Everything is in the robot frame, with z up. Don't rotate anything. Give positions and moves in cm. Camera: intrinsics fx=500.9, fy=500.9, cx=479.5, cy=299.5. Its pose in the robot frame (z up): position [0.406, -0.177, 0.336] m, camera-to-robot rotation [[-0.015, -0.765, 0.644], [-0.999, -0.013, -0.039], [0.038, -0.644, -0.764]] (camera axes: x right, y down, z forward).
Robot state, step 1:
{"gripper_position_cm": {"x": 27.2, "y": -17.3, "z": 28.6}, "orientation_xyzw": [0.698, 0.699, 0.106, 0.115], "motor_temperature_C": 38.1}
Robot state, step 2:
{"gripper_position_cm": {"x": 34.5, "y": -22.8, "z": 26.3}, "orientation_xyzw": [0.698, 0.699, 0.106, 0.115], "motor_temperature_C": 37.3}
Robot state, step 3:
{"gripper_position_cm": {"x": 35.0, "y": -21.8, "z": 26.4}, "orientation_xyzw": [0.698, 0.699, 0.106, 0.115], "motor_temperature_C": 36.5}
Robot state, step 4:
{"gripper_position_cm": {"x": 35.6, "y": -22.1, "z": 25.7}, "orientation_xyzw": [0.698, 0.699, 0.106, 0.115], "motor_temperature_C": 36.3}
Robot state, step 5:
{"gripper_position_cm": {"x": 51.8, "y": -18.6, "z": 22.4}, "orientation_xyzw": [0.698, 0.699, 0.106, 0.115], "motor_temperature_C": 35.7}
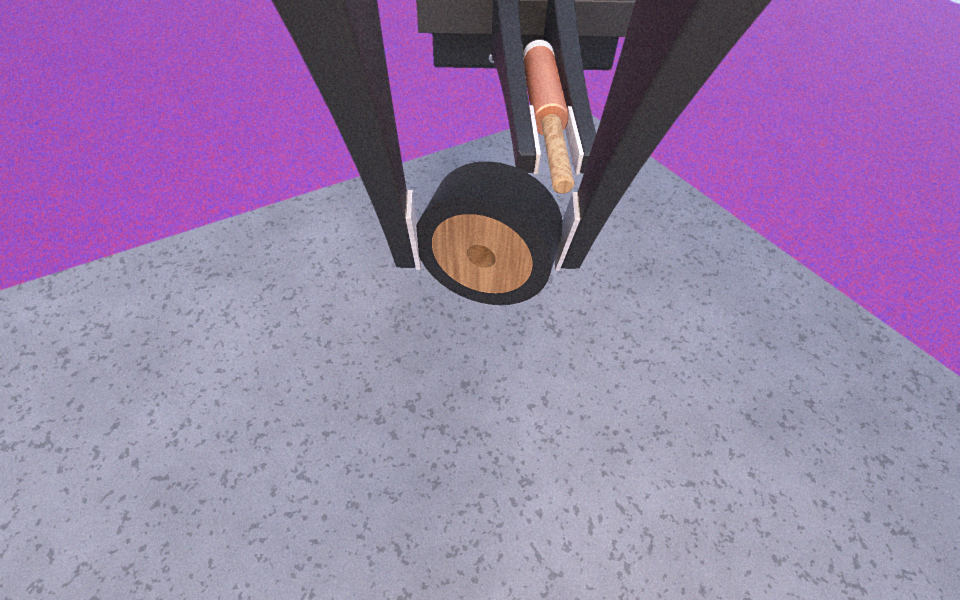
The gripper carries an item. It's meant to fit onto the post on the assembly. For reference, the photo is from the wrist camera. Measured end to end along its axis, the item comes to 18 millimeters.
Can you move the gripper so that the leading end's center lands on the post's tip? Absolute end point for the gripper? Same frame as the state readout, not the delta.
{"x": 53.1, "y": -20.8, "z": 22.6}
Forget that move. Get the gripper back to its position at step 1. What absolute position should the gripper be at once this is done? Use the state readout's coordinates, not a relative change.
{"x": 27.2, "y": -17.3, "z": 28.6}
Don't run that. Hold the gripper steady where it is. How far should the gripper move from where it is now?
{"x": 0.0, "y": 0.0, "z": 0.0}
